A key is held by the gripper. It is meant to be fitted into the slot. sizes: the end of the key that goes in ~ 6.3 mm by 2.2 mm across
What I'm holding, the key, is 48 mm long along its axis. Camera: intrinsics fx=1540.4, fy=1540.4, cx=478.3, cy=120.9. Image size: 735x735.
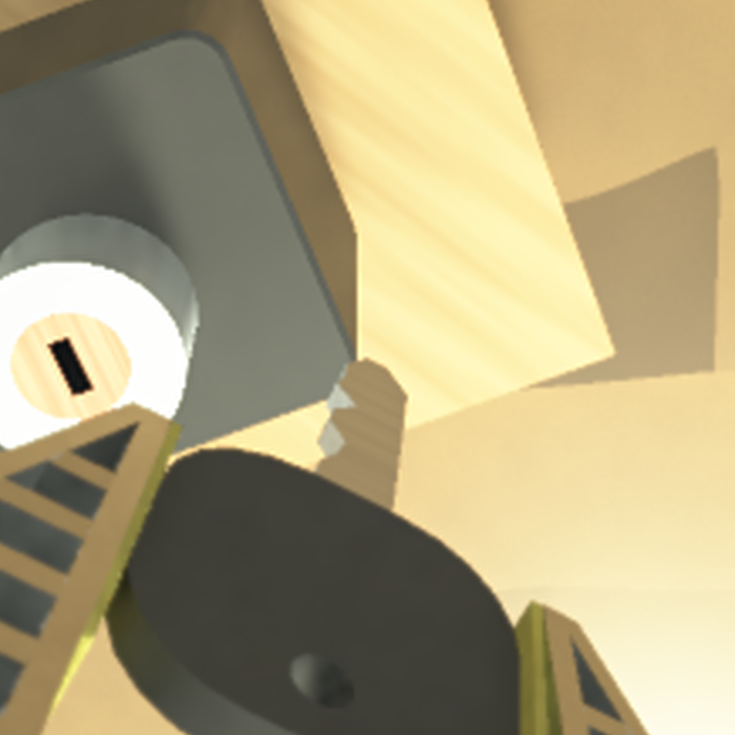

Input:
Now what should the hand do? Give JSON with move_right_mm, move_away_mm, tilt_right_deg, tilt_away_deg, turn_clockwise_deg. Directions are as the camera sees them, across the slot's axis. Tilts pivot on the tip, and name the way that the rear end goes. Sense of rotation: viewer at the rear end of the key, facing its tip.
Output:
{"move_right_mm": -26.9, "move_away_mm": 19.3, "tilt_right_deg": 6, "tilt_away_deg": 1, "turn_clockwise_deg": 41}

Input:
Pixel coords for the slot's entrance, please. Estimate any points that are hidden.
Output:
(71, 366)

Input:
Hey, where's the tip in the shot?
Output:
(370, 372)

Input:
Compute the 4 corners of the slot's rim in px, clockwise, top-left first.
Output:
(46, 344), (68, 335), (95, 389), (73, 397)

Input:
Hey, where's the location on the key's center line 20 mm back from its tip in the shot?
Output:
(348, 495)

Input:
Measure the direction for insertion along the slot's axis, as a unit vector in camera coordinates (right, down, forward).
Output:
[-0.08, -0.31, 0.95]

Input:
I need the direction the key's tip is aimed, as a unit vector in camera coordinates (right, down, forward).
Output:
[0.01, -0.28, 0.96]

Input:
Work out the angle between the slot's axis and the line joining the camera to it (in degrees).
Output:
28.5

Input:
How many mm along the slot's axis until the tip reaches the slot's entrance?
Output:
28.7 mm

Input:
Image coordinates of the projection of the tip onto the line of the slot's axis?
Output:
(12, 522)

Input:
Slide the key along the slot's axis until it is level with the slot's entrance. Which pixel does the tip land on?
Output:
(367, 241)

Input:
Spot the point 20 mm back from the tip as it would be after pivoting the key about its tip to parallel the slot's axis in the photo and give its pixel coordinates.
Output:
(374, 502)

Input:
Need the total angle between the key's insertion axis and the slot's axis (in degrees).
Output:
5.6
